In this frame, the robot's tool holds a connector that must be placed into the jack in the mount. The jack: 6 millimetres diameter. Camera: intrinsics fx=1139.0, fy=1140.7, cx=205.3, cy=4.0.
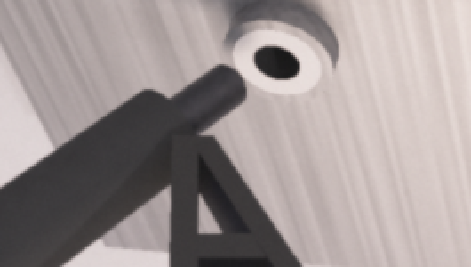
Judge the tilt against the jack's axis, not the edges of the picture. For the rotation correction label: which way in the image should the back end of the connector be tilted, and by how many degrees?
Right, 28°
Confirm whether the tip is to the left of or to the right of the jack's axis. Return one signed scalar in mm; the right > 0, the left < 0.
-4.0
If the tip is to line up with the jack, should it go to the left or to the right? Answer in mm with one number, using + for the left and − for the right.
-4.0
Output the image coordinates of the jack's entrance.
(276, 62)
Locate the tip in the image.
(235, 80)
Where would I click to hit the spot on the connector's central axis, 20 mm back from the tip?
(107, 171)
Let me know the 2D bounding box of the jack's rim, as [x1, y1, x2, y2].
[253, 45, 300, 80]
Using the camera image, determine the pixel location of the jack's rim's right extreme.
(300, 71)
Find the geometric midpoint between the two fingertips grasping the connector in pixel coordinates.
(48, 155)
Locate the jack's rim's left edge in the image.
(253, 54)
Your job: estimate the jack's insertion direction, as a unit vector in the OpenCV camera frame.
[0.29, -0.67, 0.69]
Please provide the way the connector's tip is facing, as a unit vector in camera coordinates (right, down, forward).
[0.71, -0.47, 0.52]
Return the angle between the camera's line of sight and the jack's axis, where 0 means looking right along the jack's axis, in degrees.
48
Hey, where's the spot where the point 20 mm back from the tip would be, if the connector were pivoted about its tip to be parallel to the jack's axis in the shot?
(184, 213)
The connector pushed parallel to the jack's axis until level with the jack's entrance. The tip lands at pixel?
(245, 53)
